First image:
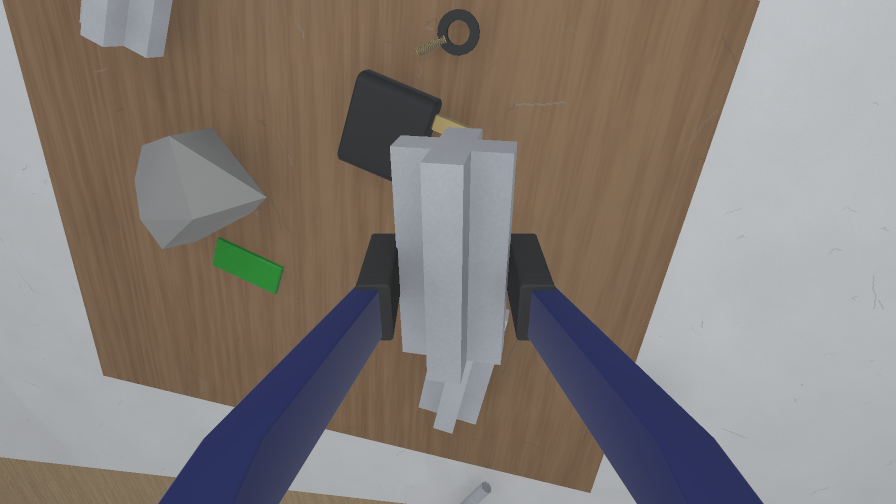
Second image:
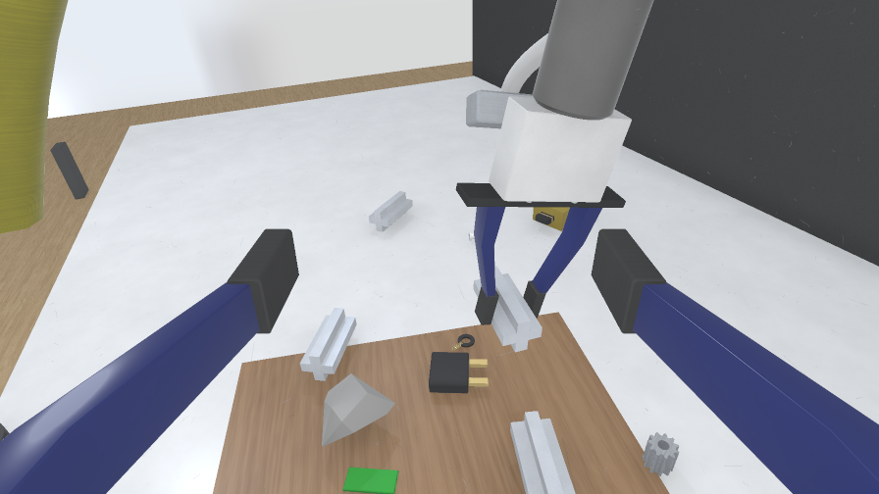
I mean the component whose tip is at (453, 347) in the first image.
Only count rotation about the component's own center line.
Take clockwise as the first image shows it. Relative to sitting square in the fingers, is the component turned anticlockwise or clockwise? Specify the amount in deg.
11° clockwise
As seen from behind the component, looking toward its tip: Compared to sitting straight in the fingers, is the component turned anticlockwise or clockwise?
Clockwise
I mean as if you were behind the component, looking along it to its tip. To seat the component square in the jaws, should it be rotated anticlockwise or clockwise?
Anticlockwise
